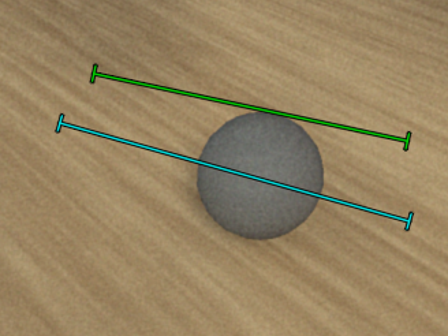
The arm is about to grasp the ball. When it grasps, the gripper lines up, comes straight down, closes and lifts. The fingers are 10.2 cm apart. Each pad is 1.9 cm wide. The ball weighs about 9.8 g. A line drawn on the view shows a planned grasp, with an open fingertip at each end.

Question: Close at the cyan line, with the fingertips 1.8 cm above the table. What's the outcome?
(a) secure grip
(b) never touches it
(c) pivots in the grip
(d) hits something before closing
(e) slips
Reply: a
